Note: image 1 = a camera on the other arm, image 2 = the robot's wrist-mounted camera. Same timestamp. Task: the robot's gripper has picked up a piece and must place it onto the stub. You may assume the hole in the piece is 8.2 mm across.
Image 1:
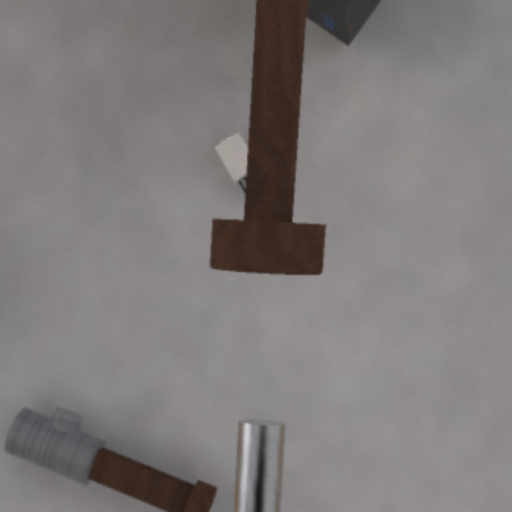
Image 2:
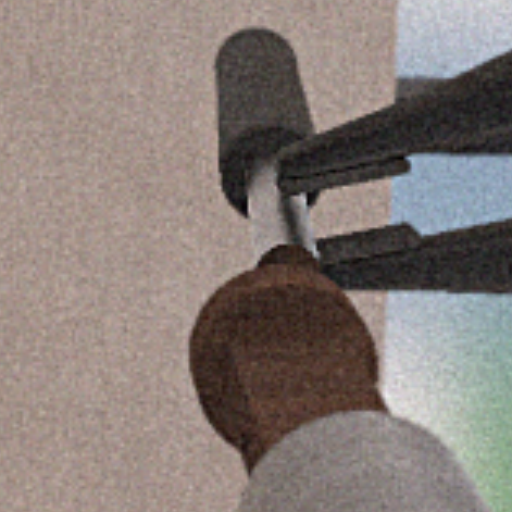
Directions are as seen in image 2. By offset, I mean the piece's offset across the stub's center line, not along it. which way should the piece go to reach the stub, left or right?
right
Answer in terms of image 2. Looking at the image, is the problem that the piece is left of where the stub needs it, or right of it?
It's left of it.
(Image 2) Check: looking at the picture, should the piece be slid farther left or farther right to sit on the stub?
Farther right
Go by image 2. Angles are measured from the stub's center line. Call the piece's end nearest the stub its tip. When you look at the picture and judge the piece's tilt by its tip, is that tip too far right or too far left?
The tip is too far left.
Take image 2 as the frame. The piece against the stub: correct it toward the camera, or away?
toward the camera
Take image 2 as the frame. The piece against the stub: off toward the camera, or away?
away
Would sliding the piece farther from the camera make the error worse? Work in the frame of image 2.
Yes
